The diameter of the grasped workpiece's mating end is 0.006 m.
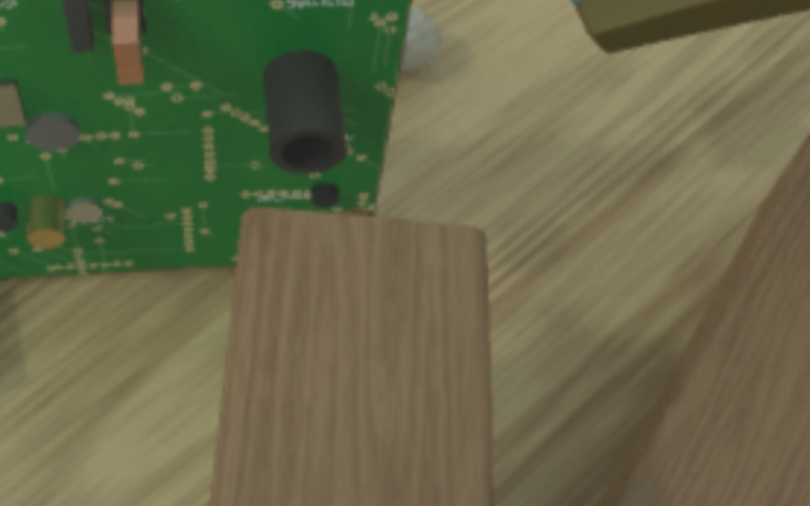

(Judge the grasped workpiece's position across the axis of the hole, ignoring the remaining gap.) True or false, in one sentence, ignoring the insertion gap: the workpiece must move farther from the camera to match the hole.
False, it must not move farther from the camera.
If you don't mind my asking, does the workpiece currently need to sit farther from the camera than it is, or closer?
closer
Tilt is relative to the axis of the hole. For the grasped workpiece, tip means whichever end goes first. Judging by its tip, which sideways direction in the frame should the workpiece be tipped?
Left
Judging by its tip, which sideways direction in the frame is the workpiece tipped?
Right
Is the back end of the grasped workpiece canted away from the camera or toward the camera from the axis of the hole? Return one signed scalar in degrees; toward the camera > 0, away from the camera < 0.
12.1
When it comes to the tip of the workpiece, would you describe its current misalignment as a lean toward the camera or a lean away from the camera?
Away
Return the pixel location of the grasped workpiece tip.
[358, 222]
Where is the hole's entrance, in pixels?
[308, 152]
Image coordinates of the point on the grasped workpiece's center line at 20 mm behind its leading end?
[354, 344]
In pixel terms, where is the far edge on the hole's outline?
[310, 167]
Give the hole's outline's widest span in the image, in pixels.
55
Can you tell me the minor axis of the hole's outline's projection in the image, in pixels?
31
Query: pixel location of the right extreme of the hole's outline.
[336, 149]
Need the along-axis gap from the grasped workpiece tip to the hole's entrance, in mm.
8.1
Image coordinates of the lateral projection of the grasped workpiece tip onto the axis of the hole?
[313, 204]
